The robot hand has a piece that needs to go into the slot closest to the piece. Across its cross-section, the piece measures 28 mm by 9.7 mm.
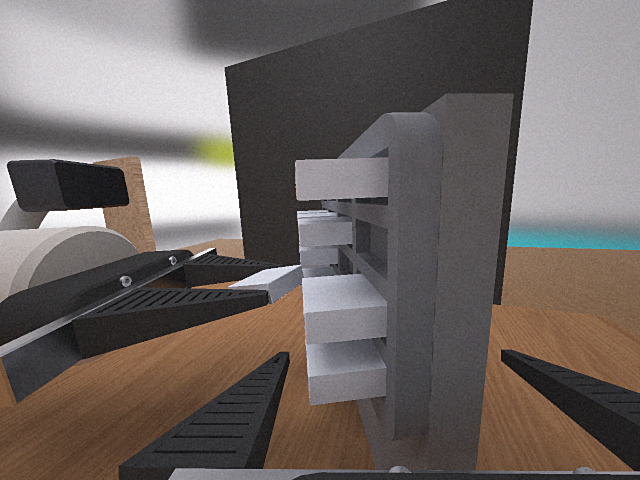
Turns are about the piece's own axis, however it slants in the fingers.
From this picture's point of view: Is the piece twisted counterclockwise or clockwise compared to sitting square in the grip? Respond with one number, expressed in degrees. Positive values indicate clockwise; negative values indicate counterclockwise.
+5
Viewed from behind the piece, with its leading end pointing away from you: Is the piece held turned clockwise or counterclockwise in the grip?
counterclockwise
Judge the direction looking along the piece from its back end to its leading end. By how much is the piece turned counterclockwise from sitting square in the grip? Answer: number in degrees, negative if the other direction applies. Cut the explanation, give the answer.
+5
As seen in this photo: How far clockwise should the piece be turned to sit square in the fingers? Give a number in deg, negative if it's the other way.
-5
